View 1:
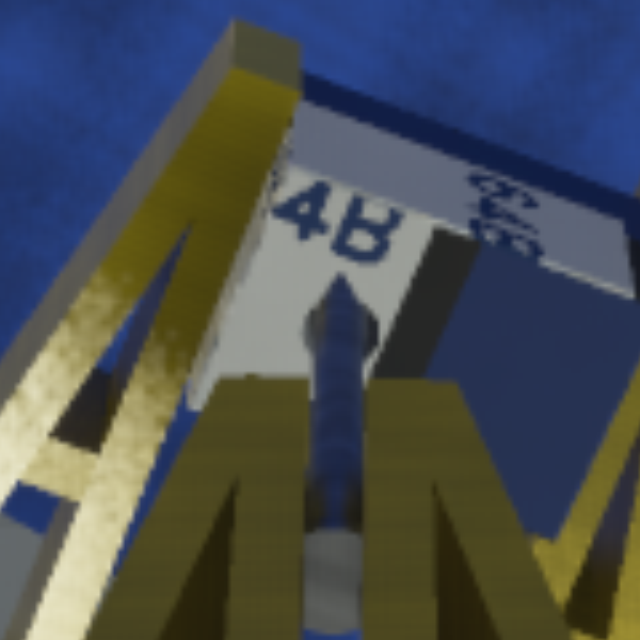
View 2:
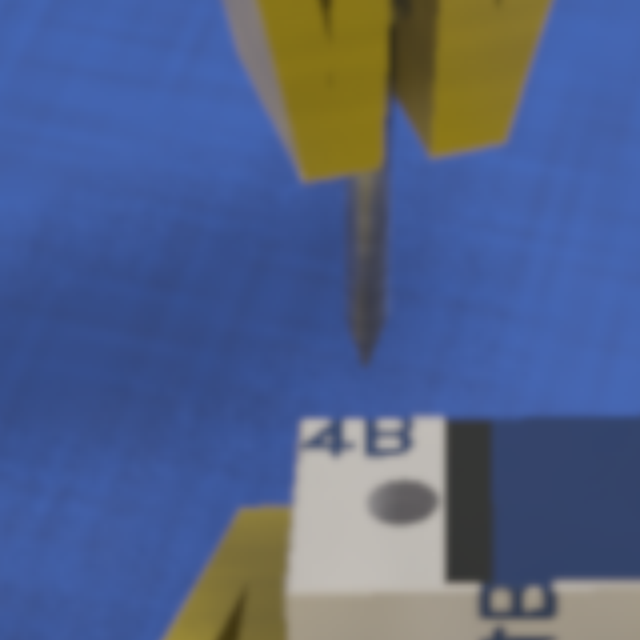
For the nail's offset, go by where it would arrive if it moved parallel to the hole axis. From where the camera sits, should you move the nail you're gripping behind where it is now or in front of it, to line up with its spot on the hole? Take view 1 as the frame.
Behind
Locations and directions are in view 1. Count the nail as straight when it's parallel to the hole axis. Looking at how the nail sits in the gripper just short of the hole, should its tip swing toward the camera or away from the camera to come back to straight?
Its tip should swing 7.5° away from the camera.
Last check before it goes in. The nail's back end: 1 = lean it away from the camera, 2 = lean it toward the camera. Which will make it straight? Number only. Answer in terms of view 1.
2
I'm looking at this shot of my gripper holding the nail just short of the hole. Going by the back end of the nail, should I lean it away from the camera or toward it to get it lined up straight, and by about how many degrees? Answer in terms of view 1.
Toward the camera, 7.5°
